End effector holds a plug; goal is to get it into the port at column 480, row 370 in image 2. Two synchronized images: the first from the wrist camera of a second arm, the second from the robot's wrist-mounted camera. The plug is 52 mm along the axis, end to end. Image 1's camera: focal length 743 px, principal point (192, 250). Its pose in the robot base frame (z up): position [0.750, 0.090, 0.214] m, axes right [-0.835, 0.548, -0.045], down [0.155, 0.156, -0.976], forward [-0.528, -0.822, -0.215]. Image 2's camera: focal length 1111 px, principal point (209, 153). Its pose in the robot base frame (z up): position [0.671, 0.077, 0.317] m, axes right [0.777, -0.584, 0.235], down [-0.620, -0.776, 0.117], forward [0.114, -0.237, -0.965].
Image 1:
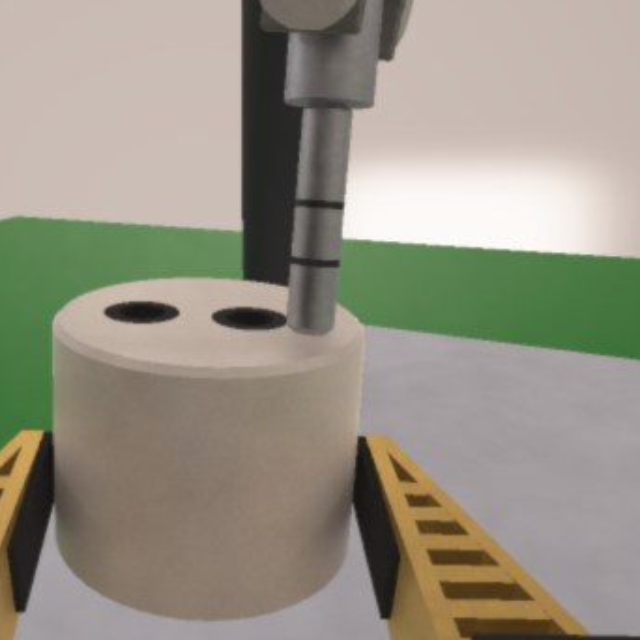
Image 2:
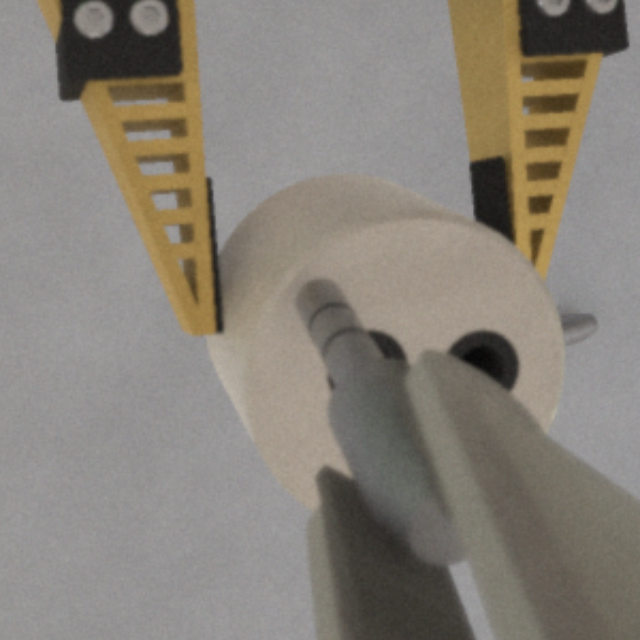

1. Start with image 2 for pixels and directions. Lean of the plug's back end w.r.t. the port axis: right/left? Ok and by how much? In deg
left, 2°
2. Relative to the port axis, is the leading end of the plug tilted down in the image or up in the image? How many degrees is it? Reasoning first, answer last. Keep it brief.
Leading end at (317, 298)
50 mm back along its center line: (442, 516)
If it were straight, that would be at (466, 444)
The difference has a component of 72.8 px down in the image
At about 10.77 px/mm, that's 72.8 / 10.77 = 6.8 mm
Its back end leans asin(6.8 / 50) = 8° that way, so its leading end points up in the image
=> up, 8°
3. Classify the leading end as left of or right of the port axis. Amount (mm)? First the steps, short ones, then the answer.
Leading end at (317, 298), port at (480, 370)
Gap along the axis ≈ 1.8 mm
Pushed straight in, it lands at (314, 294)
Its miss has a component of 168.3 px left
Scale that way ≈ 7.05 px/mm
Offset = 168.3 / 7.05 = 23.9 mm
=> left, 23.9 mm
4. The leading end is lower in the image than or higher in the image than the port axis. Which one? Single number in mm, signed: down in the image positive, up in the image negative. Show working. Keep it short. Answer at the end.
Leading end at (317, 298), port at (480, 370)
Gap along the axis ≈ 1.8 mm
Pushed straight in, it lands at (314, 294)
Its miss has a component of 83.9 px up in the image
Scale that way ≈ 7.13 px/mm
Offset = 83.9 / 7.13 = 11.8 mm
=> -11.8
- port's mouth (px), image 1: (141, 312)
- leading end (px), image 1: (309, 332)
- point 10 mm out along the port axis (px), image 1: (142, 246)
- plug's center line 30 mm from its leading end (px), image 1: (328, 103)
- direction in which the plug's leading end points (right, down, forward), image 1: [-0.07, 0.99, 0.08]
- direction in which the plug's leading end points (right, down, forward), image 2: [-0.13, -0.26, 0.96]
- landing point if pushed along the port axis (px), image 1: (308, 345)
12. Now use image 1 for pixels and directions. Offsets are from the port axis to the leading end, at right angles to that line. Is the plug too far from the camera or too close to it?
Too close to the camera, by 12.1 mm.
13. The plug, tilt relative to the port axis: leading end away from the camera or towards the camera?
towards
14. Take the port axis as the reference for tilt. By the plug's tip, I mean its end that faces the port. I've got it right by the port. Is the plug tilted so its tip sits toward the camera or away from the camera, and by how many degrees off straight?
Tip toward the camera, 8°
